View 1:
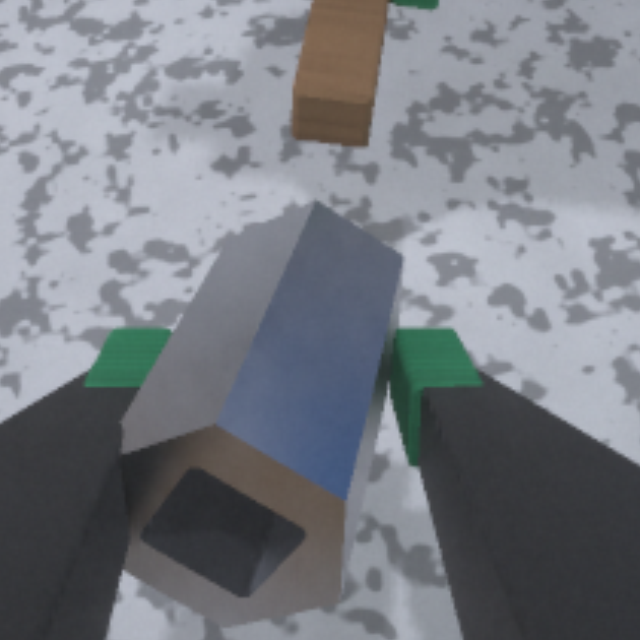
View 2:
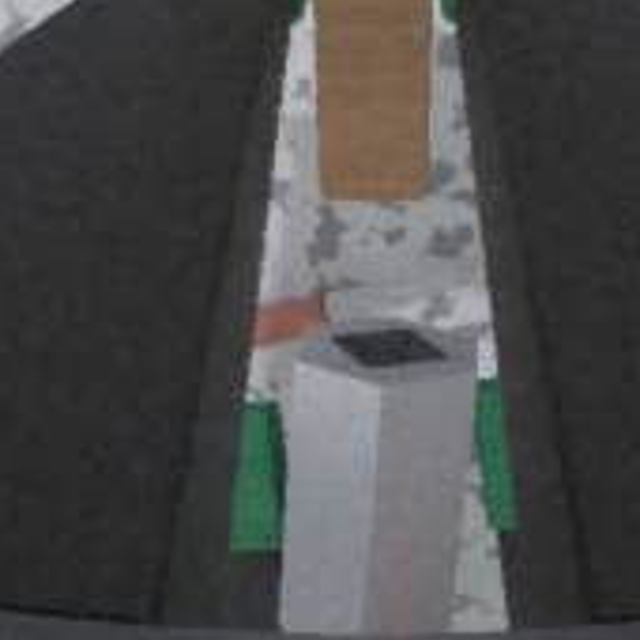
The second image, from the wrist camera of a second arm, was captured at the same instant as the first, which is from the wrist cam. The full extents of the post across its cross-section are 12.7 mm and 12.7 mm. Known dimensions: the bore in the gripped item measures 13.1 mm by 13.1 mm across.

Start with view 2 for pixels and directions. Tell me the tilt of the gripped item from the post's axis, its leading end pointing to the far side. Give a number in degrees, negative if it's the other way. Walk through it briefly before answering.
Leading end at (389, 347)
30 mm back along its center line: (374, 534)
If it were straight, that would be at (387, 471)
The difference has a component of 76.4 px to the near side
At about 5.34 px/mm, that's 76.4 / 5.34 = 14.3 mm
Its back end leans asin(14.3 / 30) = 28° that way, so its leading end points to the far side
So: 28
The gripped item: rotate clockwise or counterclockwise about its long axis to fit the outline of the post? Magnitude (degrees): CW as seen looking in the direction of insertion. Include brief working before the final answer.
Across its leading end, its midline runs from (300, 356) to (472, 338)
Matched to the post, that would run from (293, 341) to (484, 351)
So it's rolled about 24° clockwise
So: 24° counterclockwise
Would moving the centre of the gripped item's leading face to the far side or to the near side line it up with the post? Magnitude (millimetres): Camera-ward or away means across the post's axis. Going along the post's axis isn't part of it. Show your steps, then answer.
View 2: leading end at (389, 347), post at (373, 171)
View 1: leading end at (314, 290), post at (330, 122)
Let g be the gap along the axis, d the offset away from view 2's camera, and s the offset to the right in view 2
s ≈ 2.2 mm
In view 2 it looks 24.7 mm out along the axis: 0.76 g - 0.65 d + 0.01 s = 24.7
In view 1 it looks 23.2 mm out along the axis: 0.76 g + 0.65 d - 0.06 s = 23.2
Solving: g = 31.6 mm, d = -1.0 mm
So: 1.0 mm to the far side
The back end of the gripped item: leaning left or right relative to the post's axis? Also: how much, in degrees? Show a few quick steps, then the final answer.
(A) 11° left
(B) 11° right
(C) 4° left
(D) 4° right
Leading end at (389, 347)
30 mm back along its center line: (374, 534)
If it were straight, that would be at (387, 471)
The difference has a component of 13.0 px left
At about 6.77 px/mm, that's 13.0 / 6.77 = 1.9 mm
Its back end leans asin(1.9 / 30) = 4° that way, so its leading end points right
So: C
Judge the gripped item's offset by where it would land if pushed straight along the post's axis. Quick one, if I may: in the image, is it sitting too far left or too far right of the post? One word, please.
right
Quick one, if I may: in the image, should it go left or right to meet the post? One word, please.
left
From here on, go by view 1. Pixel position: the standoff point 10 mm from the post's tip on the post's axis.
(321, 171)
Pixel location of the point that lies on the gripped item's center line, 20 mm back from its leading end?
(284, 370)
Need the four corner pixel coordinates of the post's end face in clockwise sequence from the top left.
(297, 95), (366, 104), (361, 148), (296, 139)
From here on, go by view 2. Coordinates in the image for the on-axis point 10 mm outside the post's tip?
(373, 230)
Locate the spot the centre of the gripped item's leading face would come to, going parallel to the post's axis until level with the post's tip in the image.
(391, 176)
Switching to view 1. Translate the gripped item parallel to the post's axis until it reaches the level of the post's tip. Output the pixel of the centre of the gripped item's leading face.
(344, 120)
